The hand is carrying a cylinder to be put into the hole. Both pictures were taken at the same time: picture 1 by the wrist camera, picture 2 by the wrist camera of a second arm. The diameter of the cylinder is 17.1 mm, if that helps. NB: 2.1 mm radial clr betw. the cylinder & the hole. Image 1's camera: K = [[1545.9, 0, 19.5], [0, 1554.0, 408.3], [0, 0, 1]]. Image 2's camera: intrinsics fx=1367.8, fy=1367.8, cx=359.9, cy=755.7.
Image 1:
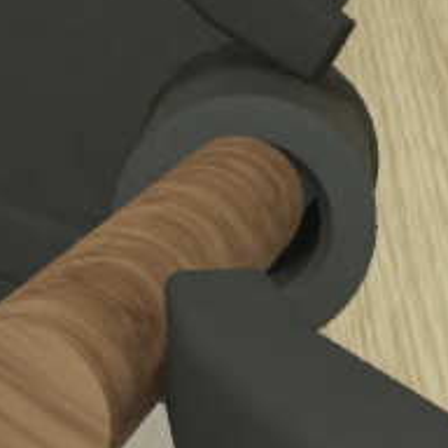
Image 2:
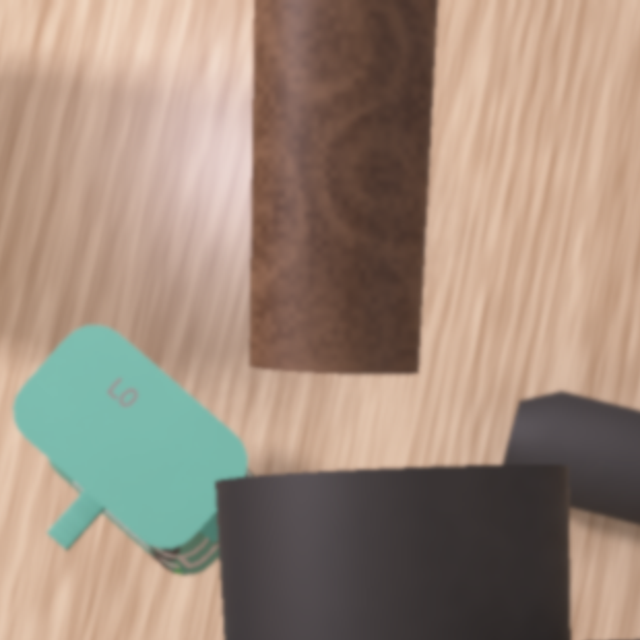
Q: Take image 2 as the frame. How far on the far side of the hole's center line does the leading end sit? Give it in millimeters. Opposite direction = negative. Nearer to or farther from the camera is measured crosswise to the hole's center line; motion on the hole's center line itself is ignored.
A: -3.1
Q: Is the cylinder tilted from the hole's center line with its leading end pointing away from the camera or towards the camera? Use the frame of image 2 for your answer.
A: away
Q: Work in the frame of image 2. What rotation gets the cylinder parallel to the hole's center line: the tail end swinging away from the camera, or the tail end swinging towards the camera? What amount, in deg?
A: away, 9°
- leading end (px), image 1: (238, 201)
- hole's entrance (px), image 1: (242, 227)
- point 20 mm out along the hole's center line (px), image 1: (234, 267)
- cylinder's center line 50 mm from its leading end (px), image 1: (125, 311)
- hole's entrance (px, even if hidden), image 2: (391, 474)
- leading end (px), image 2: (334, 368)
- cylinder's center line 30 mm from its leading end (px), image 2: (344, 35)
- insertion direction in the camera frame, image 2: [0.04, 0.99, 0.17]
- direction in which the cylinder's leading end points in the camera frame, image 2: [-0.04, 0.95, 0.32]
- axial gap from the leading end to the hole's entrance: 10.5 mm
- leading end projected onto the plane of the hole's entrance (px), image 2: (338, 475)
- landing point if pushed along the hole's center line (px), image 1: (242, 183)
